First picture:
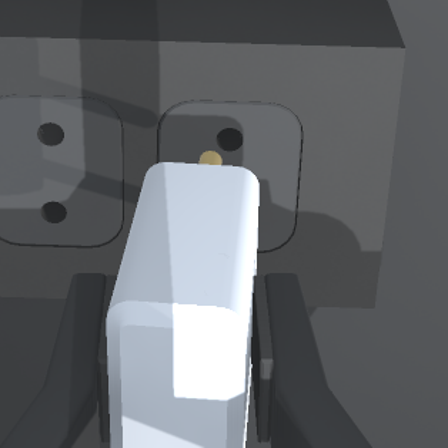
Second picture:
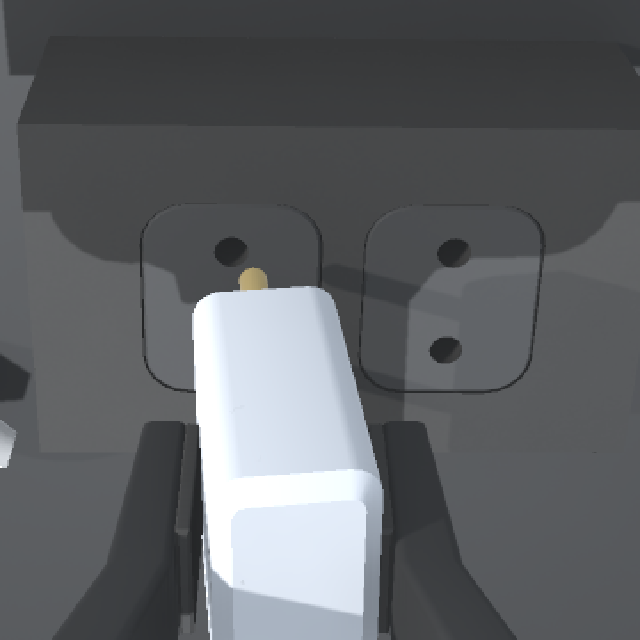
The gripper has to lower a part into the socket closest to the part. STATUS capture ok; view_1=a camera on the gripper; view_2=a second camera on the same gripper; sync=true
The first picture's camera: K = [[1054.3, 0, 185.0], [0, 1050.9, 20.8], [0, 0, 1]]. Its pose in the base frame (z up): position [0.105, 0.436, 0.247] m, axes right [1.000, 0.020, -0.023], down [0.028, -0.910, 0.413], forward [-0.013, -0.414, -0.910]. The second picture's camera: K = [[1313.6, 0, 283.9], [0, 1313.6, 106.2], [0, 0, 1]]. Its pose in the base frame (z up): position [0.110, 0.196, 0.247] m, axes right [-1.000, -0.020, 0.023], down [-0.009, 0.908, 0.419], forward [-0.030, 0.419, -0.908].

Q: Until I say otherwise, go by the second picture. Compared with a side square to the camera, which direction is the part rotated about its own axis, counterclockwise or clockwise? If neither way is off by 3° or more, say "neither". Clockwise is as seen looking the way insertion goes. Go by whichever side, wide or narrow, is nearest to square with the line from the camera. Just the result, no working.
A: Clockwise

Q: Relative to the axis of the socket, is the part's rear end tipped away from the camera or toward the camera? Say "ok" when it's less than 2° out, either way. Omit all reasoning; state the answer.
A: ok

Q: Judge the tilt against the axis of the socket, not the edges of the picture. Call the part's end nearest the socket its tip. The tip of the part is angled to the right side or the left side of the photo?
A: It is angled to the left side.

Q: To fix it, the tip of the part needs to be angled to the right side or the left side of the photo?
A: It needs to be angled to the right side.
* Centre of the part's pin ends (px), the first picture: x=210, y=200
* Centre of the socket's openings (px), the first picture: x=228, y=179
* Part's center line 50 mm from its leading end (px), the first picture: x=181, y=376
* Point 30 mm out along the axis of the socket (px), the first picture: x=230, y=270
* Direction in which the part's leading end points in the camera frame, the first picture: [0.11, -0.40, 0.91]
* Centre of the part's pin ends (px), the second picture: x=253, y=328
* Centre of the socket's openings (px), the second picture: x=231, y=301
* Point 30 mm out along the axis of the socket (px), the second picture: x=228, y=416
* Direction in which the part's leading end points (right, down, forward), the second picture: [-0.11, -0.43, 0.90]
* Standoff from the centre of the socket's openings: 7.7 mm
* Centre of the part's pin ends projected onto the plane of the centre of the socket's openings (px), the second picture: x=253, y=301
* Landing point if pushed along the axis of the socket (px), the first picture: x=210, y=179

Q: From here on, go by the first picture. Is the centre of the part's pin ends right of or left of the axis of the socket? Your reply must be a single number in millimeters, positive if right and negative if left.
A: -3.6

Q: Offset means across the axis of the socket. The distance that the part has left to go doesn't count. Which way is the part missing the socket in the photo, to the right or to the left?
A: It's missing it to the left.

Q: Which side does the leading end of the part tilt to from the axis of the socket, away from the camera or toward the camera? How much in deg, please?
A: Away, 1°
